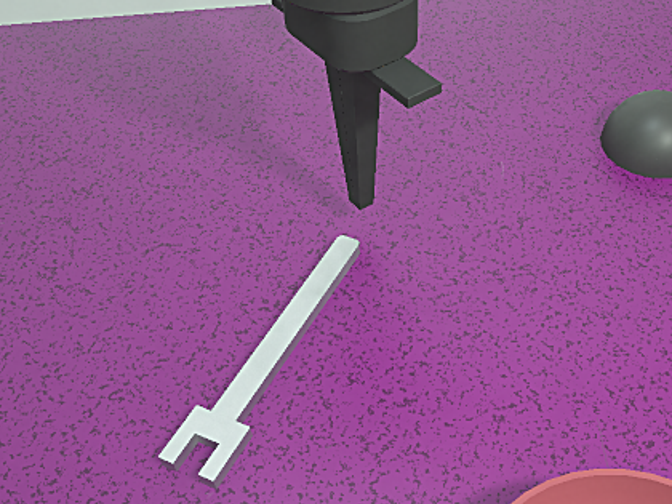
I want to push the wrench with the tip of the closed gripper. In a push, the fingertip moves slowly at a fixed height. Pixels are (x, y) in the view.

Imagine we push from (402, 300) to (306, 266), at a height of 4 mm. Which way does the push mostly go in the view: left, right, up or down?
left

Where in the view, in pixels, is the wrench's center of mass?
(270, 355)

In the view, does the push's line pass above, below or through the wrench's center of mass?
Above it

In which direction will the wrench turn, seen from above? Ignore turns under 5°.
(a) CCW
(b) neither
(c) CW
a
